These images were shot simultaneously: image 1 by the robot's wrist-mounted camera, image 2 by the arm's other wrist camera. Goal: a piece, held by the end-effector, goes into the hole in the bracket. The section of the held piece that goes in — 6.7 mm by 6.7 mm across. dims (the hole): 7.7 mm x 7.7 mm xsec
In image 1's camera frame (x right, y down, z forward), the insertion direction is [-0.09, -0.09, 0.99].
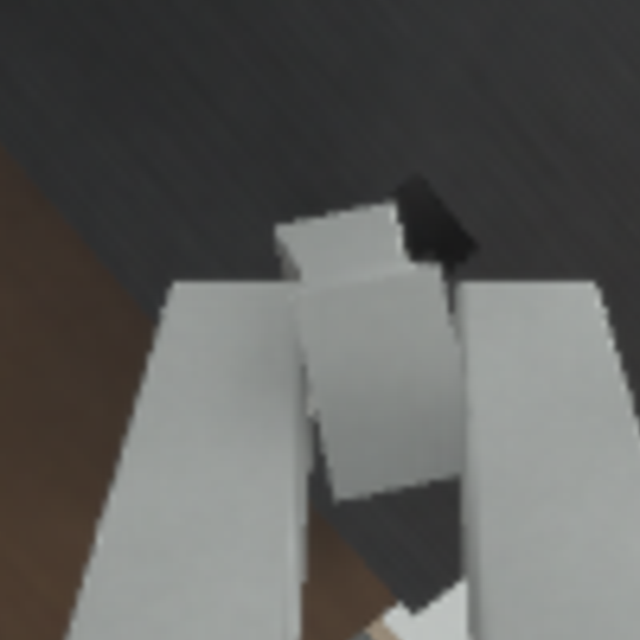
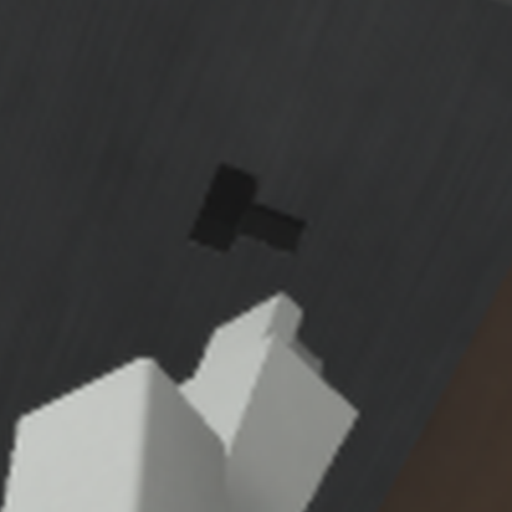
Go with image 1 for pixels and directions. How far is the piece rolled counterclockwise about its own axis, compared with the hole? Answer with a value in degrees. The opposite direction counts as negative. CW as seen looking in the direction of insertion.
-27
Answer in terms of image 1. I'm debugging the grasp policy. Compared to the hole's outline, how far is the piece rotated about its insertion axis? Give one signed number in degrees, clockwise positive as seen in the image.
27°
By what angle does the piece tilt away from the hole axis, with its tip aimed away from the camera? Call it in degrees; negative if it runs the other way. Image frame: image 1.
+7
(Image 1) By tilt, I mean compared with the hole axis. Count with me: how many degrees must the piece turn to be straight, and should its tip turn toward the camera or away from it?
7 degrees, toward the camera.
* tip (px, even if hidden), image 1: [345, 283]
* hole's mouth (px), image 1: [409, 242]
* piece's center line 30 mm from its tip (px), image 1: [375, 354]
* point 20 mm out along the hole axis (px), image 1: [440, 313]
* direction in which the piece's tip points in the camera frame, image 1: [-0.08, 0.03, 1.00]
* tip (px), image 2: [280, 339]
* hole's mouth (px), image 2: [252, 221]
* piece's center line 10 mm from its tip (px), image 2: [243, 433]
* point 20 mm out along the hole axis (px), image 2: [198, 384]
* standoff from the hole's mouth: 8.6 mm
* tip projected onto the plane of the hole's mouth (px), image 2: [299, 272]
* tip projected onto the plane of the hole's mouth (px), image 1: [336, 254]
